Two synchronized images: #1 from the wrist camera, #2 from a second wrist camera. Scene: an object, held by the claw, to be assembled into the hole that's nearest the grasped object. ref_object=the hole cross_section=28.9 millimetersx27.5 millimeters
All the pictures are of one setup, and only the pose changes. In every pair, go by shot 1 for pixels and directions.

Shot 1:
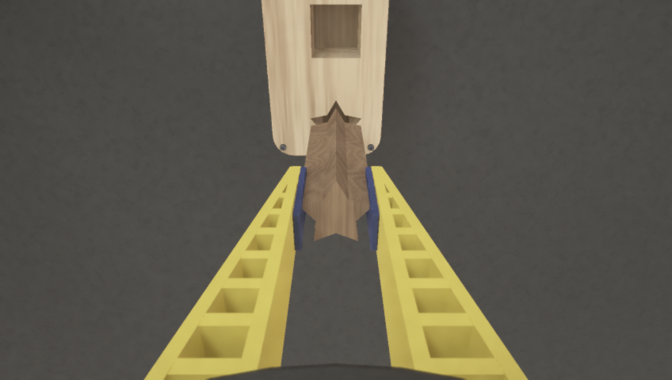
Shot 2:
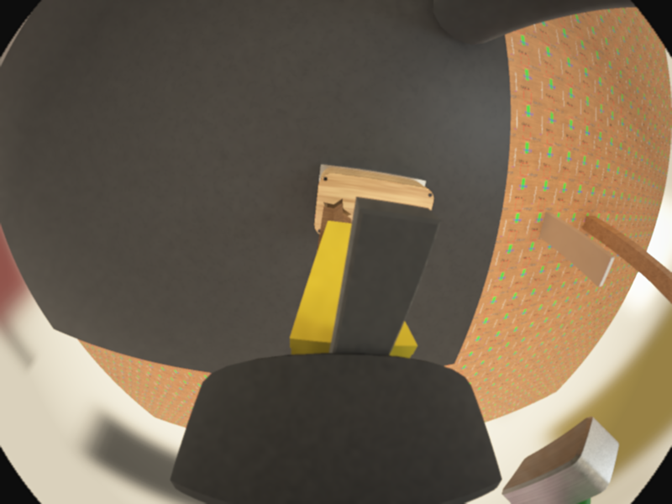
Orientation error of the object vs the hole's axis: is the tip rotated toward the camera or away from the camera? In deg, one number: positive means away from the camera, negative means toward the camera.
0

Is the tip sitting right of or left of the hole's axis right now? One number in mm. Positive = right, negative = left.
0
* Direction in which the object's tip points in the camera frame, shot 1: [0.00, -0.49, 0.87]

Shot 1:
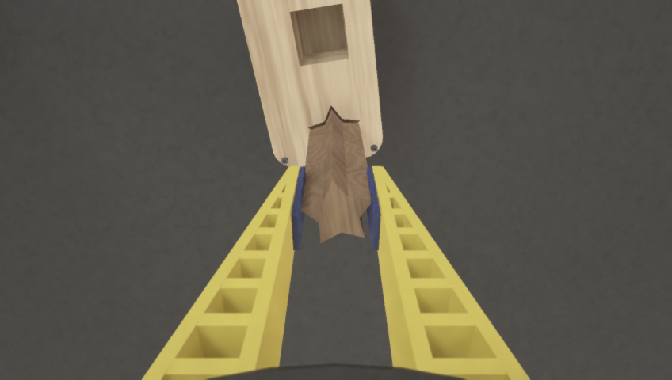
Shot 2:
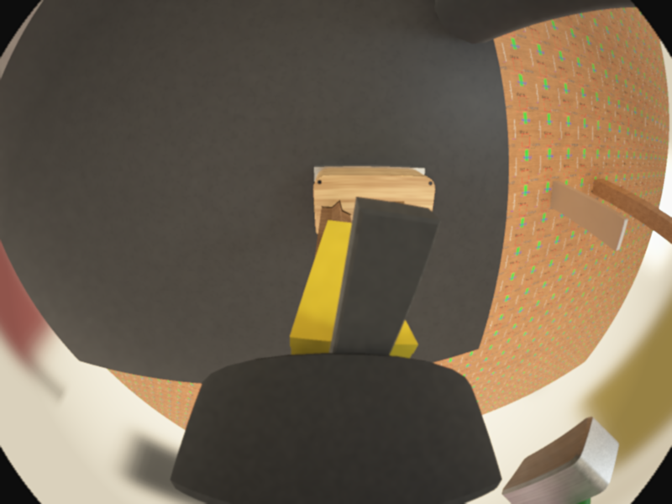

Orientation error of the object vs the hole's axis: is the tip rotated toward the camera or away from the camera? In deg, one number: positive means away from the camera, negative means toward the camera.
0

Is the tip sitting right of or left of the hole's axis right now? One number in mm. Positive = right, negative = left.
0
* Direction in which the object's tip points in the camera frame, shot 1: [-0.01, -0.48, 0.88]

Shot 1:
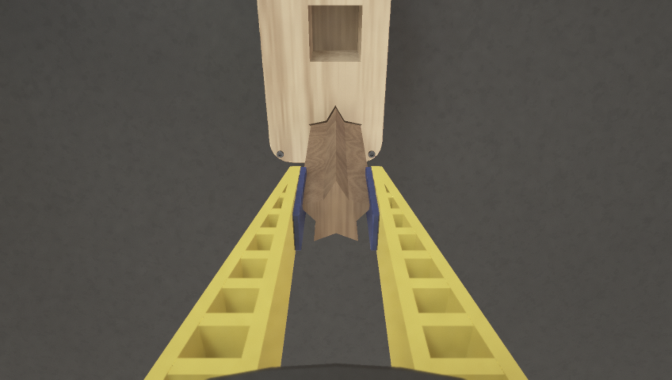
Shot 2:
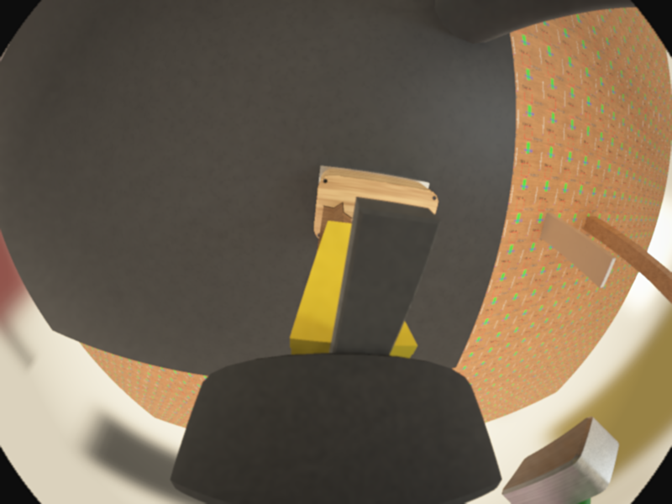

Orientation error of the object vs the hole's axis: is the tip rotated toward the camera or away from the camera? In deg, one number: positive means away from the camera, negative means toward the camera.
0

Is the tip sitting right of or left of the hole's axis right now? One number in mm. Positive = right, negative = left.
0
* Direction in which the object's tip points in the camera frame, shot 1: [0.00, -0.49, 0.87]

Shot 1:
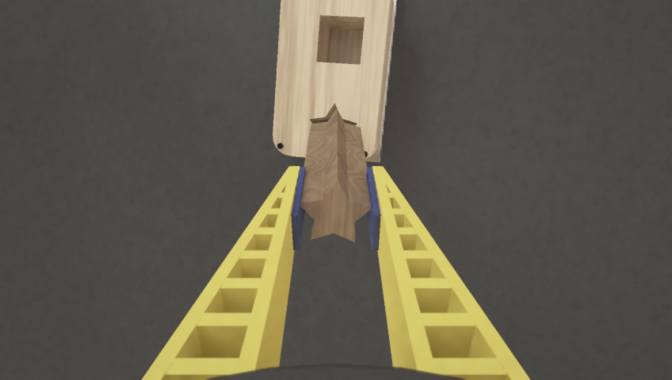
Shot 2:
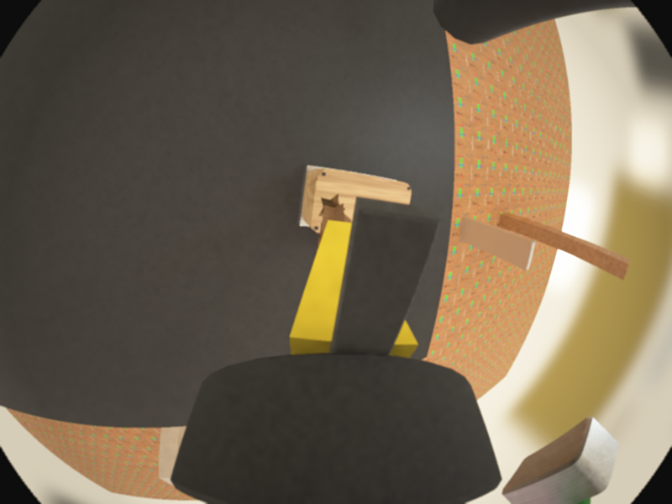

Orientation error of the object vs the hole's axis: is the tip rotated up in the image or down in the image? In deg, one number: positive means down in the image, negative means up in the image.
-21

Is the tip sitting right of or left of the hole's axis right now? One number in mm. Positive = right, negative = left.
5
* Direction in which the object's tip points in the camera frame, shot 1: [0.00, -0.49, 0.87]
